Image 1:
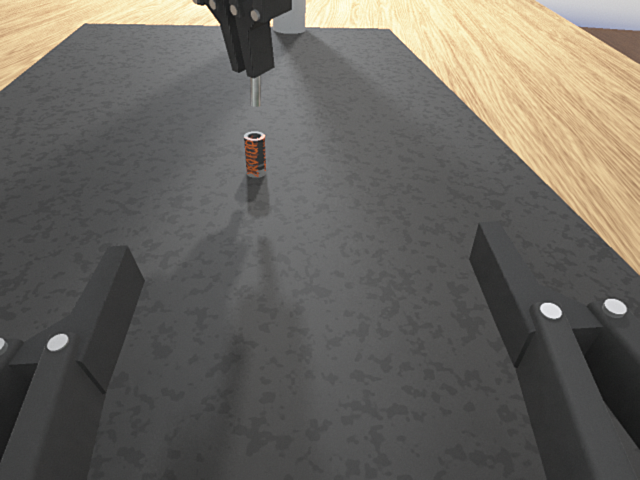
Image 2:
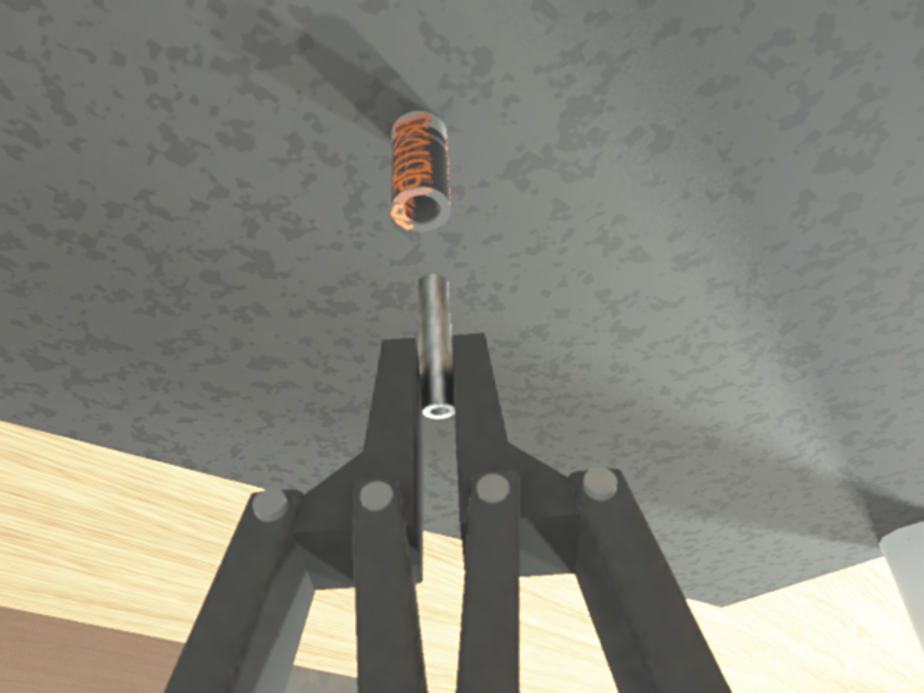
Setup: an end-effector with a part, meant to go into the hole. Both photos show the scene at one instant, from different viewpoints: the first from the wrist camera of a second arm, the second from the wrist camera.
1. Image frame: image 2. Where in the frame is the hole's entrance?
[421, 210]

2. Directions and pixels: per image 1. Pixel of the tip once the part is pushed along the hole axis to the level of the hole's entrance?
[256, 133]

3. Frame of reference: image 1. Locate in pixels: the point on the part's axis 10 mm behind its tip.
[255, 87]

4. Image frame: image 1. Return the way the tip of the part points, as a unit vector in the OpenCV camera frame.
[-0.11, 0.83, 0.55]

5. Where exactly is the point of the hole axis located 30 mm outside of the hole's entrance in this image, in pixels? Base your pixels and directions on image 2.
[423, 319]

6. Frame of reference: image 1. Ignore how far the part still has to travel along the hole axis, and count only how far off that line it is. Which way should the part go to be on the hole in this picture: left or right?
left

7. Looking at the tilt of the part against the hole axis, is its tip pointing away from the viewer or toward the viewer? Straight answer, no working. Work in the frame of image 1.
Toward

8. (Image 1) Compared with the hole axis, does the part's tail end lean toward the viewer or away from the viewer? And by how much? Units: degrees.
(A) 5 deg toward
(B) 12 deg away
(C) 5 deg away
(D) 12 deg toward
C

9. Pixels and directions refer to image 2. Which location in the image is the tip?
[432, 283]

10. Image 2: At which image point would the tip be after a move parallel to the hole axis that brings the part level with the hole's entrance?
[430, 221]

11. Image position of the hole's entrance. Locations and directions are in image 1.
[254, 135]

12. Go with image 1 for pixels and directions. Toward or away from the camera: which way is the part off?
Away from the camera

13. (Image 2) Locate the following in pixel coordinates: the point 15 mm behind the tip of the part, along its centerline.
[435, 347]

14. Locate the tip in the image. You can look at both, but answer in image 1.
[255, 105]

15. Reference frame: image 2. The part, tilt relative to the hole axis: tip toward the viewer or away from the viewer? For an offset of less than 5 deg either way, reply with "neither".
Toward

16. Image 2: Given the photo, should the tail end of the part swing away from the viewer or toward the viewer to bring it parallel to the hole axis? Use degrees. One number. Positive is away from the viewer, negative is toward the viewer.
-6
